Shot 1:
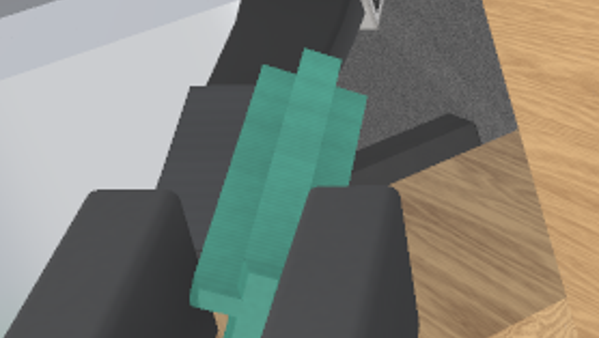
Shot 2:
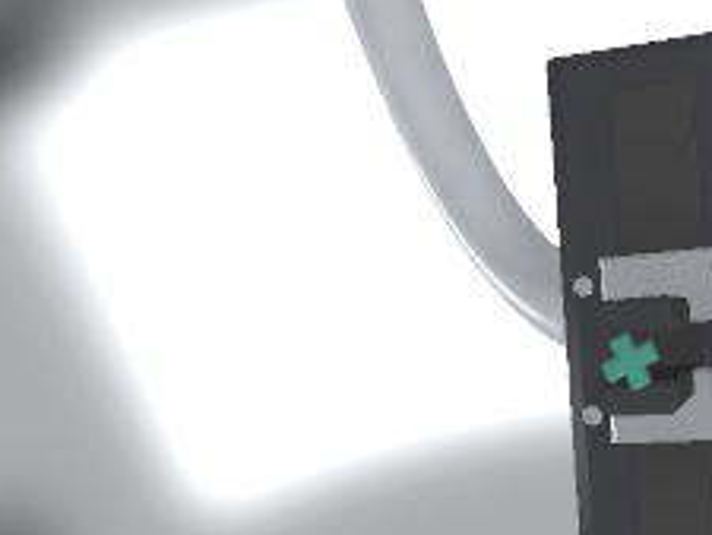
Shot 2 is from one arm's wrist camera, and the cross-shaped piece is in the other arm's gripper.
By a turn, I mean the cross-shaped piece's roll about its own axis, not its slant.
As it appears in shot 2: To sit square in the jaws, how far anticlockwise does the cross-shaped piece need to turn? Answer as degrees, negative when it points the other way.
-22.8
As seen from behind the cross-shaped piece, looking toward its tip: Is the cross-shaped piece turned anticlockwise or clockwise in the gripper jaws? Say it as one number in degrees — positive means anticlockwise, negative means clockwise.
-22.8
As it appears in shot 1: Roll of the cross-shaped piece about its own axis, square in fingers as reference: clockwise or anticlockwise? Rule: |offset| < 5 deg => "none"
Clockwise
